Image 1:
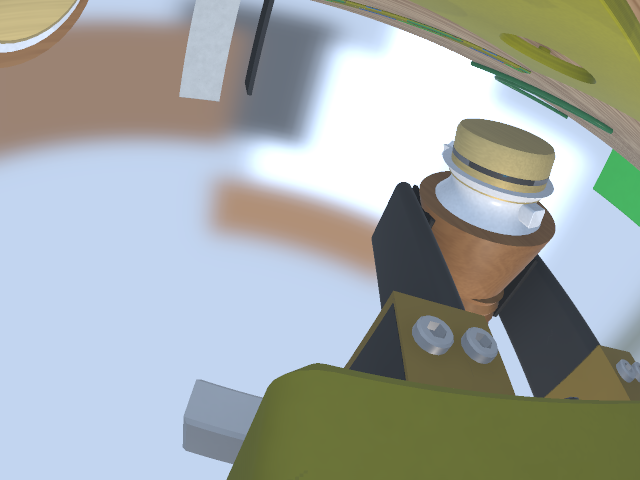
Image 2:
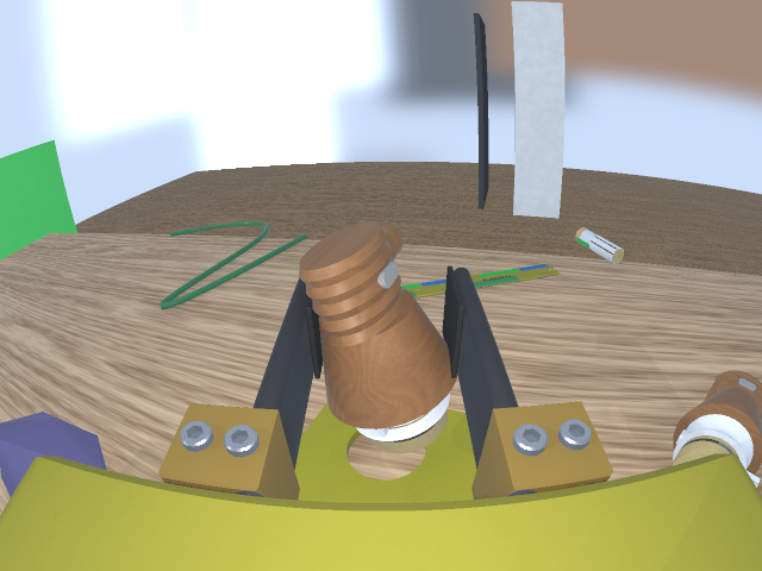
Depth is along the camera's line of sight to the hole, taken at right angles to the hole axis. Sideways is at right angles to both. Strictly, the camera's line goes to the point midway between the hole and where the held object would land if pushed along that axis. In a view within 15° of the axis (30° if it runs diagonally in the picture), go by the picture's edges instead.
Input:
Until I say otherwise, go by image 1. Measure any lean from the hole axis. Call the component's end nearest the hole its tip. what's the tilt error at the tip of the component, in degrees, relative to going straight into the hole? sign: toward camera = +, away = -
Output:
+9°
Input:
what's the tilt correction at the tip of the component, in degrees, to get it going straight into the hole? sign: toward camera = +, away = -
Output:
-9°
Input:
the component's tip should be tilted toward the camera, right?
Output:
no
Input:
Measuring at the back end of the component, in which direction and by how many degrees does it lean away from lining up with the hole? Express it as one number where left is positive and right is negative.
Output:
-10°
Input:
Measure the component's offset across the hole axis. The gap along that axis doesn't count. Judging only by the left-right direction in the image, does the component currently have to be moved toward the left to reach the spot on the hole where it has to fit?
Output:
No
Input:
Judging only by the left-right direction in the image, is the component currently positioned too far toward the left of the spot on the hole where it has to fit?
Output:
Yes
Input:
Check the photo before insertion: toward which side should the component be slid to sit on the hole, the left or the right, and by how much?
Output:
The right, 2 mm
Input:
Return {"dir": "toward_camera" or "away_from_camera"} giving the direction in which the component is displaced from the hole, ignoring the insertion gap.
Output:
{"dir": "toward_camera"}
